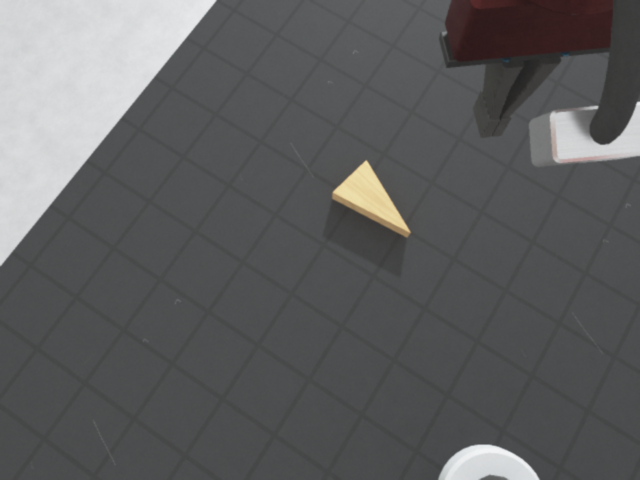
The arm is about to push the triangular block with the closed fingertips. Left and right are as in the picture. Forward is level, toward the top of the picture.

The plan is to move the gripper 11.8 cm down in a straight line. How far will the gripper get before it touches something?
All the way
